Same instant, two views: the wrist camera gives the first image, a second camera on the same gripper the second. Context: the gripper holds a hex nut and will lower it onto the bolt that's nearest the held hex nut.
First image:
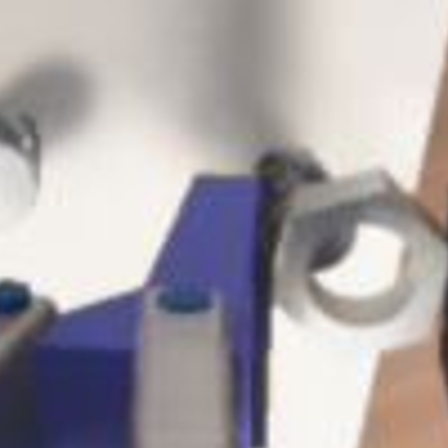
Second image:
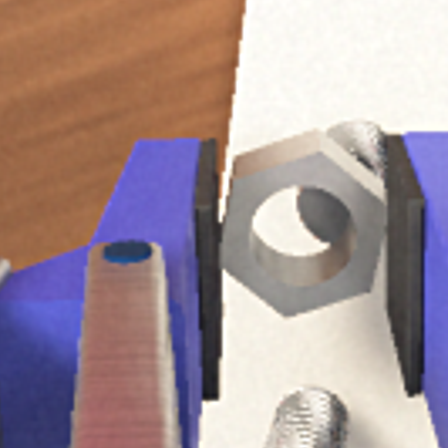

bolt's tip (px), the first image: [315, 232]
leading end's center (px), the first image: [357, 247]
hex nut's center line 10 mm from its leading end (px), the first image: [361, 277]
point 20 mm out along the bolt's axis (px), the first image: [350, 291]
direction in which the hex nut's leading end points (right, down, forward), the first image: [-0.05, -0.26, 0.96]
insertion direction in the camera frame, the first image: [-0.23, -0.25, 0.94]
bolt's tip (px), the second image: [339, 206]
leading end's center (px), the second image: [300, 208]
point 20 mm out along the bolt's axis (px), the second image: [319, 266]
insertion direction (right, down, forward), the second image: [0.19, -0.34, 0.92]
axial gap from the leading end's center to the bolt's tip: 3.6 mm
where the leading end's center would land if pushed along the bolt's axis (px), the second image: [304, 199]
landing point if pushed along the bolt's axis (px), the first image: [351, 238]
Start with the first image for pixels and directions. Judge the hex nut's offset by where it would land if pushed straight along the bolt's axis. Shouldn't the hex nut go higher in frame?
Yes
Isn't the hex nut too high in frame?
No
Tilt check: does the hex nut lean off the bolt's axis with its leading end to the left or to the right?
right
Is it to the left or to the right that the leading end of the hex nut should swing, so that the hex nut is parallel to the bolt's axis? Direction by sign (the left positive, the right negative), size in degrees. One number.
10
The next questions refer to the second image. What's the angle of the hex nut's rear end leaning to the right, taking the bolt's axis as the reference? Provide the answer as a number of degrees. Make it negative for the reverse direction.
9
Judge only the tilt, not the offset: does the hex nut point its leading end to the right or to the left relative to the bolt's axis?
left
